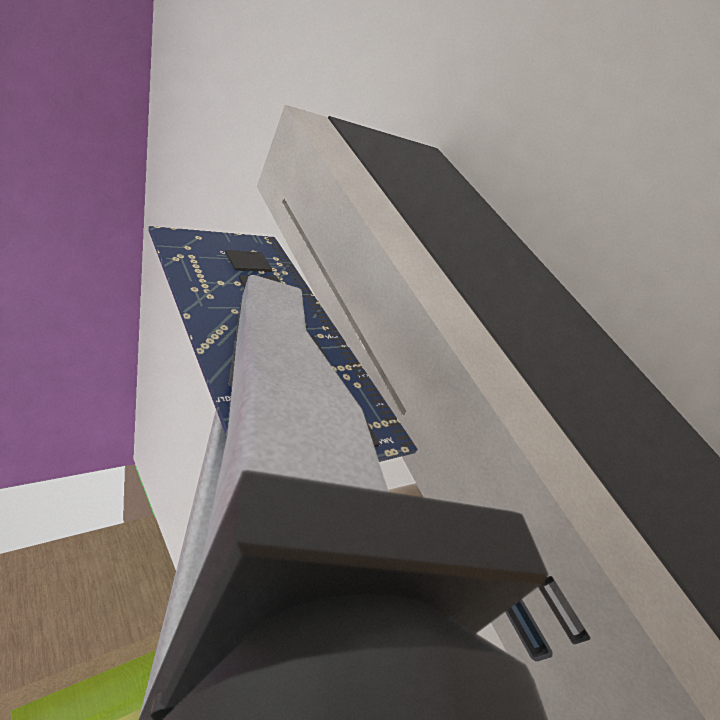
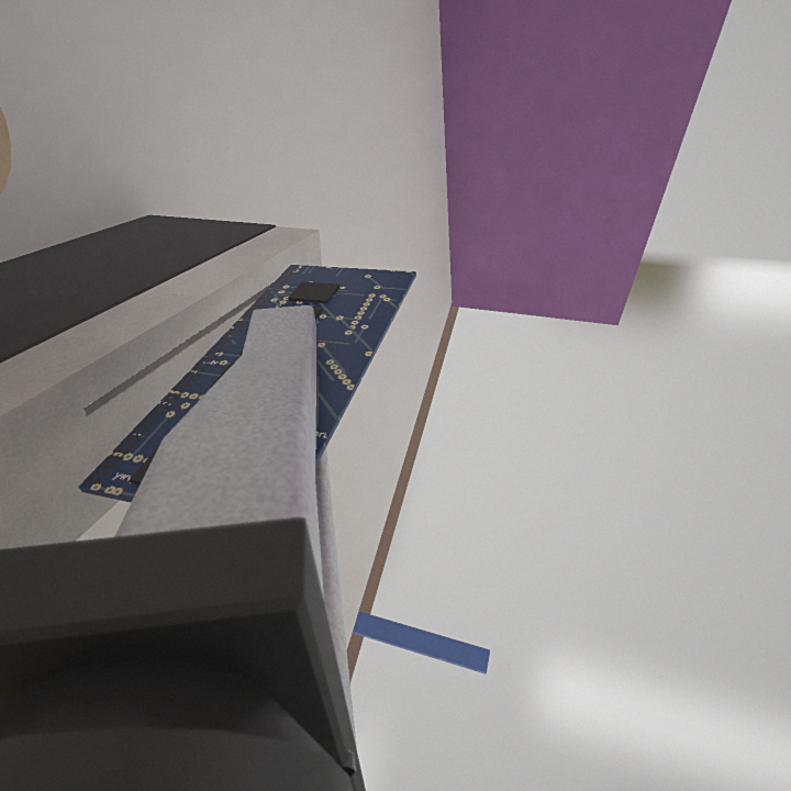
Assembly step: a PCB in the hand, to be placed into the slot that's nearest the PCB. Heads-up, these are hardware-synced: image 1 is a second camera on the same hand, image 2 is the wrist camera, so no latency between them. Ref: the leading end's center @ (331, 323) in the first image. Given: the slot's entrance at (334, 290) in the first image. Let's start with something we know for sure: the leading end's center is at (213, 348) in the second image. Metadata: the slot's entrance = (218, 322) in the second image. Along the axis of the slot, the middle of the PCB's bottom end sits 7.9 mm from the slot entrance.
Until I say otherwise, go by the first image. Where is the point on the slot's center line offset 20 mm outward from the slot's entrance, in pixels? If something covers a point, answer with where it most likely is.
(278, 288)

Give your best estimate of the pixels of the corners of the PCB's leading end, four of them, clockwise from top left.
(277, 240), (413, 440), (410, 445), (276, 244)

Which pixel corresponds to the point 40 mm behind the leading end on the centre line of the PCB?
(195, 327)

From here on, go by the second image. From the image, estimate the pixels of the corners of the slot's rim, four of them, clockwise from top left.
(92, 403), (292, 269), (293, 274), (95, 411)

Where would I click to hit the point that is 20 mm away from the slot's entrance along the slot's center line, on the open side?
(281, 331)

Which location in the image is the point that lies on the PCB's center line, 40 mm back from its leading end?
(358, 364)

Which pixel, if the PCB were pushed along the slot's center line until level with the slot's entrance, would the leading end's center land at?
(187, 344)

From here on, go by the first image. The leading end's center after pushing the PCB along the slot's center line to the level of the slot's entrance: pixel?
(352, 323)

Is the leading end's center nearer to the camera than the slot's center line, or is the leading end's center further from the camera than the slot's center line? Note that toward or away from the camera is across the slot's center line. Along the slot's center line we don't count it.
Nearer

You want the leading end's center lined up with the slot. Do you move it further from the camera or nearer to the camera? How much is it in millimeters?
Further, 10.1 mm

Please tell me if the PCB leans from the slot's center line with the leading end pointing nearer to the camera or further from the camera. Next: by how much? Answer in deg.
Nearer, 2°

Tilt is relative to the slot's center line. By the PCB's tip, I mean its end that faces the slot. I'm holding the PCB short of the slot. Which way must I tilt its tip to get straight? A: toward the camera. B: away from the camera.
B

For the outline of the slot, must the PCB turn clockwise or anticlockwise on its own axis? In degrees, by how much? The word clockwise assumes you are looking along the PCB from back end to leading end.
Clockwise, 8°

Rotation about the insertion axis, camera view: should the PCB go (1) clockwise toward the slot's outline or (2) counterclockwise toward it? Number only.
1
